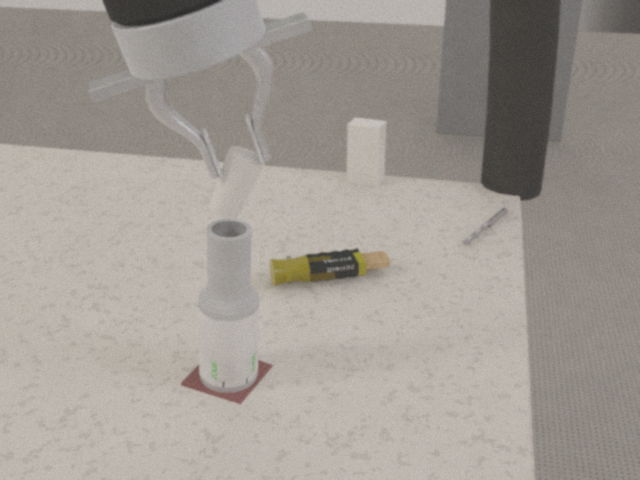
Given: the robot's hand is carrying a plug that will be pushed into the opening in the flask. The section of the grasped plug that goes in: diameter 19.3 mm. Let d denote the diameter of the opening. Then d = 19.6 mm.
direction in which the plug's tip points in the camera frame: [-0.41, 0.83, 0.37]
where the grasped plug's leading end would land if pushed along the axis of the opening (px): x=223, y=226
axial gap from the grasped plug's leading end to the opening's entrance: 9.0 mm
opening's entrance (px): x=229, y=228
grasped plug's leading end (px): x=223, y=211
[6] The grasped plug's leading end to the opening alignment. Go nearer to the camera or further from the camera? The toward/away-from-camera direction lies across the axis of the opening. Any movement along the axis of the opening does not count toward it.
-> nearer
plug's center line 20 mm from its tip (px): x=236, y=180
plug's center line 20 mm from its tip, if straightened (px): x=223, y=178
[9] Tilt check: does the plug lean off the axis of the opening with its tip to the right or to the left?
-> left
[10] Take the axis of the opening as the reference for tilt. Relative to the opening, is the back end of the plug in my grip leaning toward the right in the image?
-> Yes
